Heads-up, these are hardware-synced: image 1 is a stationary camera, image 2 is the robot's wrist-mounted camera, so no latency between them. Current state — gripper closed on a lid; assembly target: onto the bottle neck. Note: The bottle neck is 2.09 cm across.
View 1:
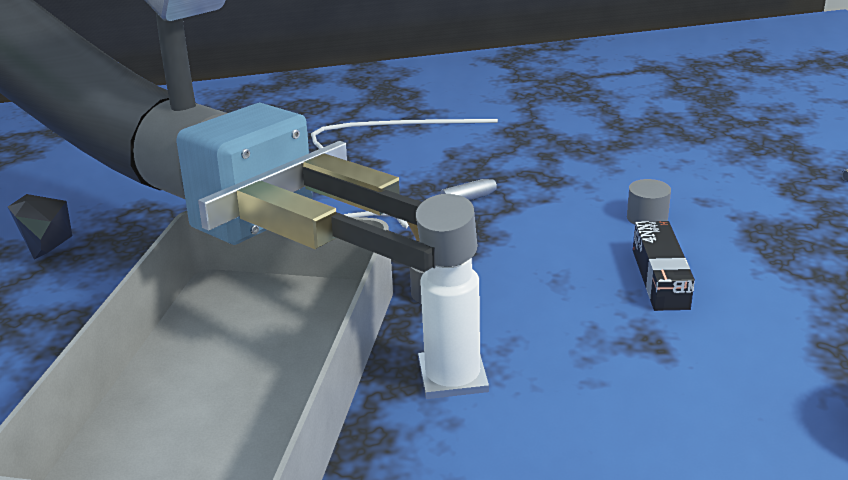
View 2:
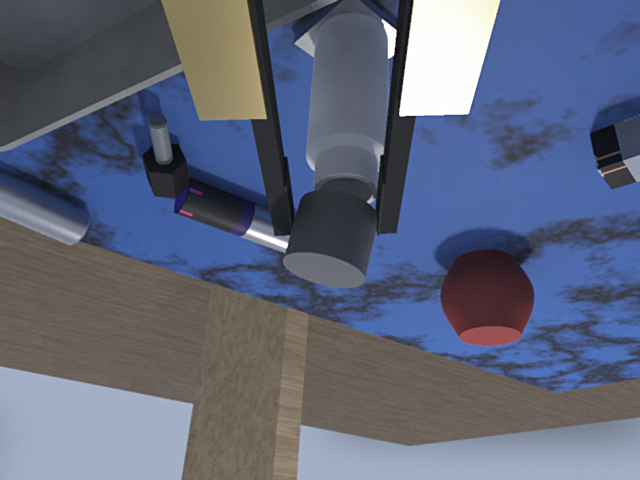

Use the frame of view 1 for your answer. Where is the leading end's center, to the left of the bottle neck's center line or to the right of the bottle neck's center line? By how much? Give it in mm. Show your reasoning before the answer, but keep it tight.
Leading end at (449, 247), bottle neck at (448, 255)
Gap along the axis ≈ 5.5 mm
Pushed straight on, it lands at (449, 258)
Its miss has a component of 0.6 px to the right
Scale that way ≈ 2.18 px/mm
Offset = 0.6 / 2.18 = 0.3 mm
Final answer: 0.3 mm right
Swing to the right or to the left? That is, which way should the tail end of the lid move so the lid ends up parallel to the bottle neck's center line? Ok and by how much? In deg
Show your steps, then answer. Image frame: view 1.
Leading end at (449, 247)
20 mm back along its center line: (445, 214)
If it were straight, that would be at (447, 209)
The difference has a component of 3.0 px to the left
At about 2.26 px/mm, that's 3.0 / 2.26 = 1.3 mm
Its tail end leans asin(1.3 / 20) = 4° that way, so its leading end points to the right
Final answer: 4 deg right
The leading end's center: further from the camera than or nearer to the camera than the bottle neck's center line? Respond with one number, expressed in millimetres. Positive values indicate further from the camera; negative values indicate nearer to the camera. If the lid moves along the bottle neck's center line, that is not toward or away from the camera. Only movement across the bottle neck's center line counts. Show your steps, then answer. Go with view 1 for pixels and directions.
View 1: leading end at (449, 247), bottle neck at (448, 255)
View 2: leading end at (339, 210), bottle neck at (345, 192)
Let g be the gap along the axis, d the offset away from view 1's camera, and s the offset to the right in view 1
s ≈ 0.3 mm
In view 1 it looks 3.3 mm out along the axis: 0.85 g + 0.53 d = 3.3
In view 2 it looks 5.7 mm out along the axis: 0.84 g - 0.35 d + 0.42 s = 5.7
Solving: g = 5.5 mm, d = -2.6 mm
Final answer: -2.6
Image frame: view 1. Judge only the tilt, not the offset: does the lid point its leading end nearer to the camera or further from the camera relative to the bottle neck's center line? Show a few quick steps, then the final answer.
If it were straight, the lid would be seen about 58° from end-on
It's seen about 48° from end-on
Its tail end leans 58 - 48 = 10° nearer to the camera, so its leading end points further from the camera
Final answer: Further
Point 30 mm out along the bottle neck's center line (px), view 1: (446, 197)
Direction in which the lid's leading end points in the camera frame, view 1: [0.11, 0.75, 0.66]
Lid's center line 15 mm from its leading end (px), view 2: (328, 252)
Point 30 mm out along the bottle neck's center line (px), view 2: (341, 278)
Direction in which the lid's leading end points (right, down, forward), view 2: [0.23, -0.89, 0.40]
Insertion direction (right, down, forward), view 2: [0.06, -0.88, 0.47]
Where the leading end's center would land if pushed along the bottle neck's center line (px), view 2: (339, 195)
